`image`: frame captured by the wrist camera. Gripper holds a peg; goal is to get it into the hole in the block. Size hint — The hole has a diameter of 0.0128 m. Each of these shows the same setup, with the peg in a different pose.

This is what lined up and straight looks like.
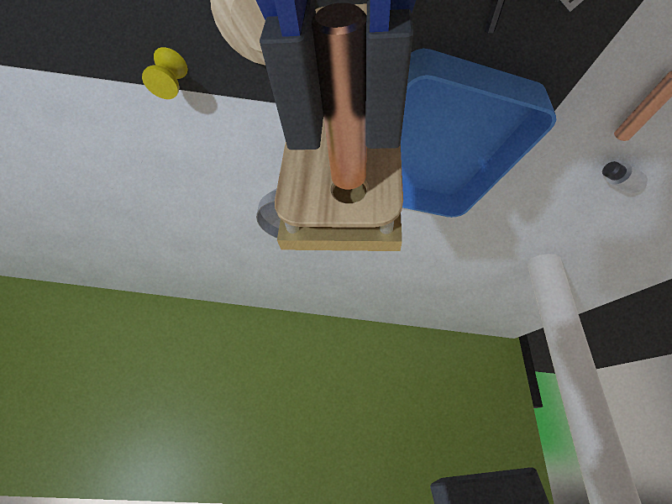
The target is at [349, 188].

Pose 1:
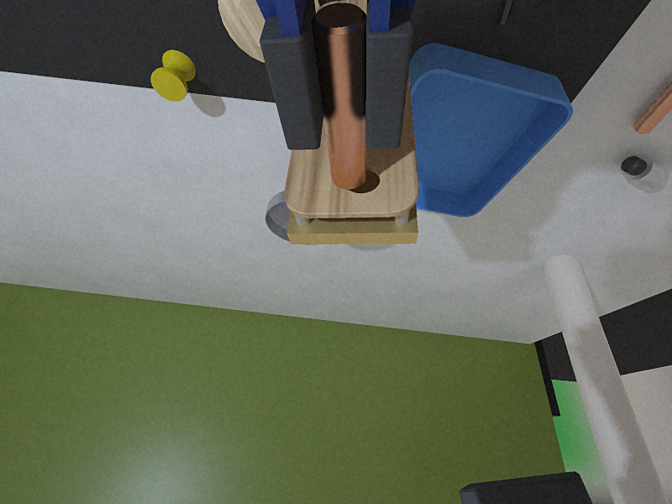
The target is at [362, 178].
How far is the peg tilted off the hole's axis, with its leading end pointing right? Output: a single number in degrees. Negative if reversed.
-2
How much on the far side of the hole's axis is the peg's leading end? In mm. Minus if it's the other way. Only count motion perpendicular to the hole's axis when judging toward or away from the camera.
0.5
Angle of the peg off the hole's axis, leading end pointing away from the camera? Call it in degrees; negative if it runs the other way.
1
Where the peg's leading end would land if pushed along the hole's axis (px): [348, 178]

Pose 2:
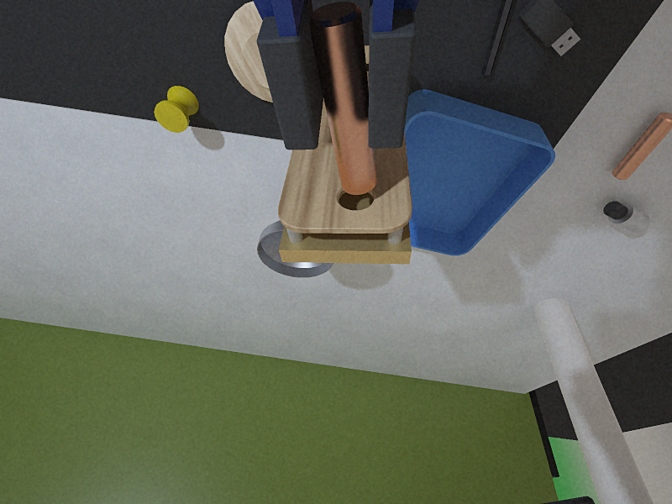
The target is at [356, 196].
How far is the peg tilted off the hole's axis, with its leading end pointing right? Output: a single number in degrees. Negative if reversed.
6
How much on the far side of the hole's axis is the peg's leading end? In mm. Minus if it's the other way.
1.2
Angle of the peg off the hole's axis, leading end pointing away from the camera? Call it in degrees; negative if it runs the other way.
2
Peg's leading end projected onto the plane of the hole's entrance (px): [359, 194]

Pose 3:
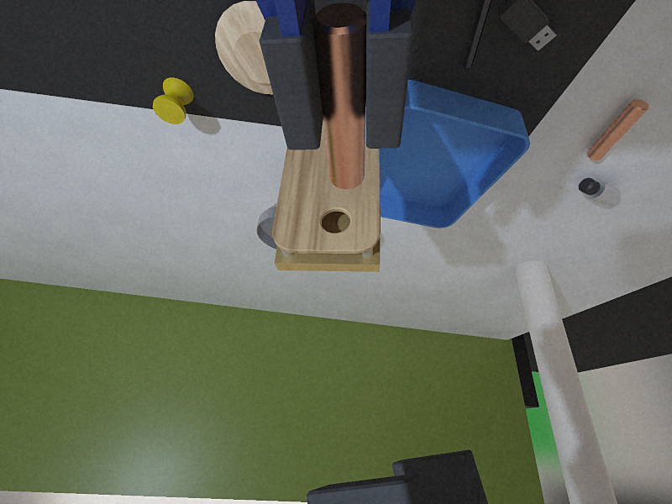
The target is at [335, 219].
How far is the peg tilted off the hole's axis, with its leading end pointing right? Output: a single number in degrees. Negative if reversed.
-1
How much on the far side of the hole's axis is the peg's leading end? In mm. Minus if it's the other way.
-3.4
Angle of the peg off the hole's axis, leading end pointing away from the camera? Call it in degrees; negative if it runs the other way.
0
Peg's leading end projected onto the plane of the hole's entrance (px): [350, 224]

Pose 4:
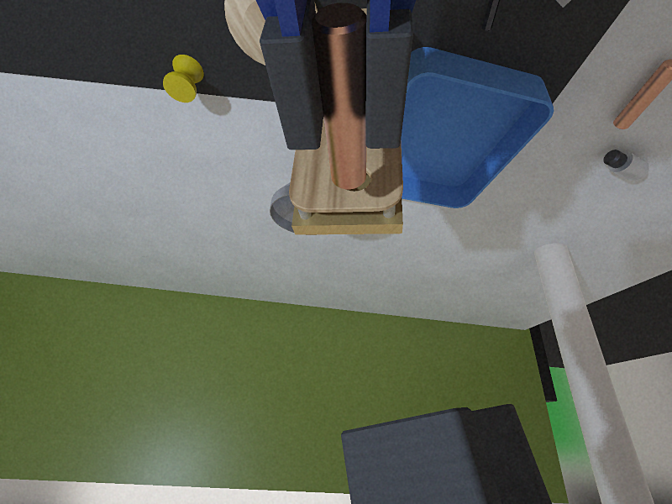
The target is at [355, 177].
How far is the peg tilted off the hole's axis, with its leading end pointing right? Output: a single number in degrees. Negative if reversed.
-2
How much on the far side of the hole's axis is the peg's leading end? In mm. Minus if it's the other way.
-13.7
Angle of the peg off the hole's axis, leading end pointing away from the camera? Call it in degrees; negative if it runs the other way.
0
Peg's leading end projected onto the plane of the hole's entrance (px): [352, 204]

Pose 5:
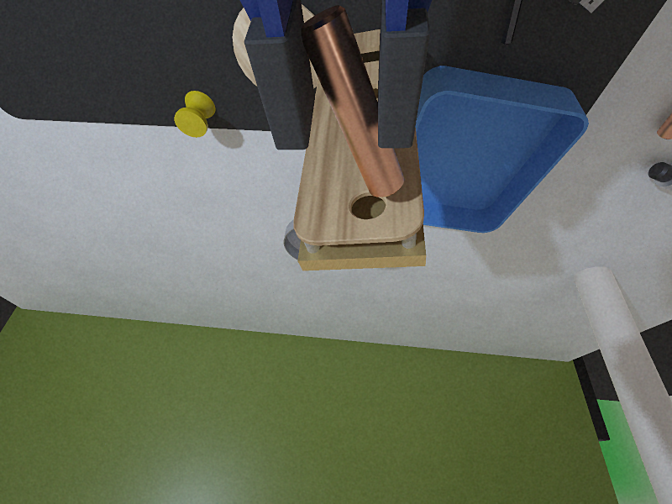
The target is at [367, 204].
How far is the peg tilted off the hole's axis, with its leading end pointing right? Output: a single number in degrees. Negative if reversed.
13
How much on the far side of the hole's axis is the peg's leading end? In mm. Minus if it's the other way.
-0.9
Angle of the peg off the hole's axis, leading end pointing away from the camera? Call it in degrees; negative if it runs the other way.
-10
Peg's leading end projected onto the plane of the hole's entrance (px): [388, 203]

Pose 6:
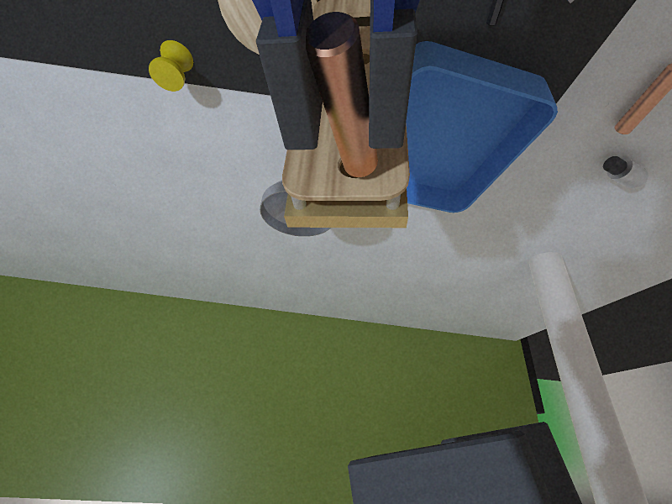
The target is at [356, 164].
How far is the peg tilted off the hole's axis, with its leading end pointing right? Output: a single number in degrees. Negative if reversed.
7
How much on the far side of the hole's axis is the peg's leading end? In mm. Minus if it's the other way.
-3.5
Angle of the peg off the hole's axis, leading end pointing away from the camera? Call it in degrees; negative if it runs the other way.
13
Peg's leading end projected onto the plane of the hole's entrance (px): [360, 170]
